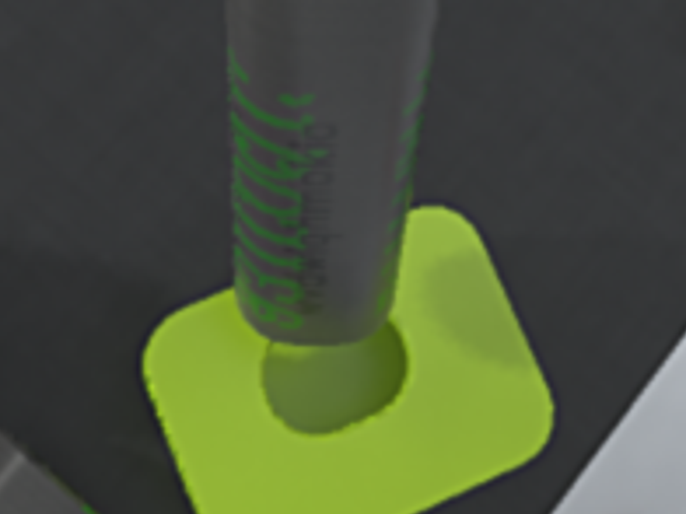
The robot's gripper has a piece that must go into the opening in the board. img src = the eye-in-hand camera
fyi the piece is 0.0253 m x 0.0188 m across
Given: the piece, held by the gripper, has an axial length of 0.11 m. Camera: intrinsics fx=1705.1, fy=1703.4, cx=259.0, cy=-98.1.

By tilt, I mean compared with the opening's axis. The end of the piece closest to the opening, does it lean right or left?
It leans right.
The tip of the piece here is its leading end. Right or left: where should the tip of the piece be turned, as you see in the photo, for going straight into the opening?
left
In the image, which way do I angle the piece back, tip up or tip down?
Tip up
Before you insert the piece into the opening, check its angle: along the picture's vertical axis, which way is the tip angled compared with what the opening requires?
Down
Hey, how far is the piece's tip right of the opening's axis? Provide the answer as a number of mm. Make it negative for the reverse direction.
-6.5
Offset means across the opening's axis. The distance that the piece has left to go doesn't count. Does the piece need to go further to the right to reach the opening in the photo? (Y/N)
Y
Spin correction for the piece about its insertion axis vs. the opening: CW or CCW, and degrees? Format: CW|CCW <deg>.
CCW 24
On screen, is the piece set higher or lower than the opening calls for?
higher
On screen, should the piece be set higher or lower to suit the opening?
lower
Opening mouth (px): (338, 368)
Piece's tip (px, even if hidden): (314, 290)
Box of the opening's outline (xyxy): [264, 302, 411, 435]
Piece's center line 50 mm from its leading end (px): (324, 135)
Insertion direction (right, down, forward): [-0.09, 0.29, 0.95]
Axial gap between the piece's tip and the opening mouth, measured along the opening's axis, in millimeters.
Hard to tell when looking along the axis: roughly 18 to 49 mm. A look from the side would help.
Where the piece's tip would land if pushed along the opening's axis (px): (299, 299)
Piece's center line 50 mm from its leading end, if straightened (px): (360, 264)
